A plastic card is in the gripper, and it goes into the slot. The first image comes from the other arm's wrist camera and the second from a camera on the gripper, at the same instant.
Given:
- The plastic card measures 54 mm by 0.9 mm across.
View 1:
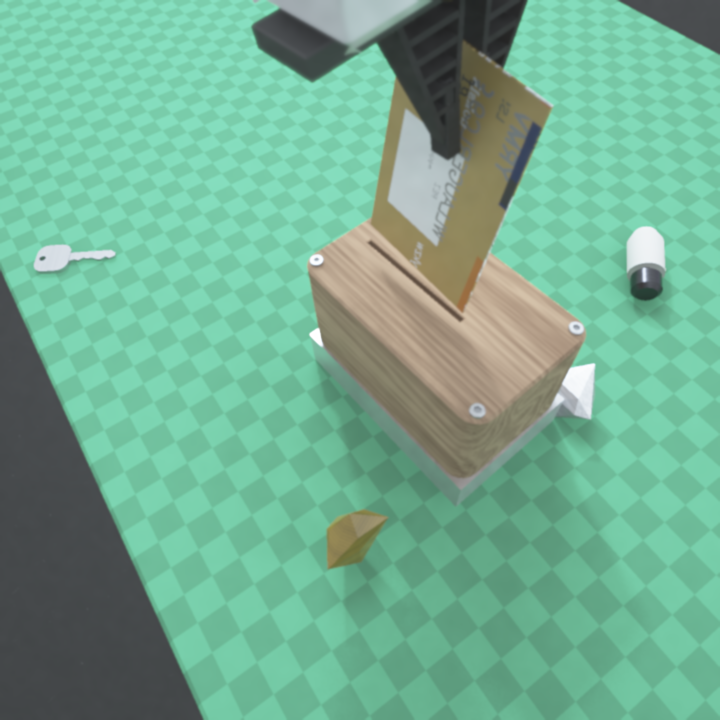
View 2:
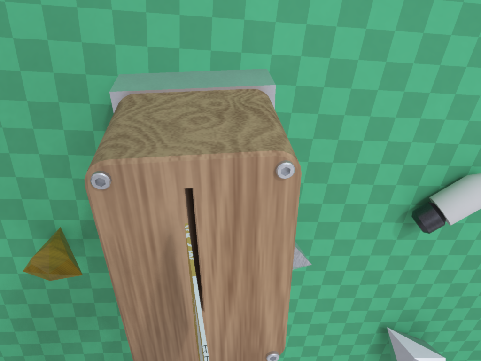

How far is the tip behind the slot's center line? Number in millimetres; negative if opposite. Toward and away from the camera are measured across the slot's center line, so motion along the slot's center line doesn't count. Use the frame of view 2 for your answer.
+2.0
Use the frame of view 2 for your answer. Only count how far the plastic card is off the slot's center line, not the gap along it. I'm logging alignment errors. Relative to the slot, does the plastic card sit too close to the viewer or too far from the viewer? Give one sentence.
It sits too far from the viewer.
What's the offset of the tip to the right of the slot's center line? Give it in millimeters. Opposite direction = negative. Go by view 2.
-1.0
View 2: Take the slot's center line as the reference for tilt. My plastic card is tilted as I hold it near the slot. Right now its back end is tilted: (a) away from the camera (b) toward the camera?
a
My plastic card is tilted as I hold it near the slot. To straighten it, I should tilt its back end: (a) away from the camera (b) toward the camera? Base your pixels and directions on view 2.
b
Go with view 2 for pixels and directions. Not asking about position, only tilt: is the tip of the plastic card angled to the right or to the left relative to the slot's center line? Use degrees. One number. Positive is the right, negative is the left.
-7
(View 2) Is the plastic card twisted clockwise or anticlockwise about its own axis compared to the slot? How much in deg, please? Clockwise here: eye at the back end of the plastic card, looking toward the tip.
clockwise, 1°
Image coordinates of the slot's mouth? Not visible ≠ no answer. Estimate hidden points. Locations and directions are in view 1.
[413, 278]
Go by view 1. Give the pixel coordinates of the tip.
[415, 266]
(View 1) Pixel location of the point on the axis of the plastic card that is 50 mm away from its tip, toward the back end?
[444, 161]
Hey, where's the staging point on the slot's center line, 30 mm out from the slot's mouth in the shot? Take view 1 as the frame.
[416, 224]
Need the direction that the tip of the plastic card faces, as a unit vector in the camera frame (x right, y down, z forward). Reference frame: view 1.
[-0.11, 0.53, 0.84]
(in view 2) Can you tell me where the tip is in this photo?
[191, 284]
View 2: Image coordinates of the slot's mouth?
[195, 258]
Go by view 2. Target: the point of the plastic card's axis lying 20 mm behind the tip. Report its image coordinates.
[200, 343]
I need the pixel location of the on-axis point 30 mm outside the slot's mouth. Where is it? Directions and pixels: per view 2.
[195, 337]
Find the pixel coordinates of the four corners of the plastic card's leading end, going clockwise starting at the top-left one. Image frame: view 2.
[184, 226], [188, 226], [197, 328], [194, 329]
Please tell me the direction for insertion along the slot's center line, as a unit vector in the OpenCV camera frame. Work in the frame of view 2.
[-0.09, -0.54, 0.83]
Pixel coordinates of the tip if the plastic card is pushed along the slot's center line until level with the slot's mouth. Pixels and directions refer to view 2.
[192, 262]
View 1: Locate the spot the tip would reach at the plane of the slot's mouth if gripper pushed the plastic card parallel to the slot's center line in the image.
[414, 282]
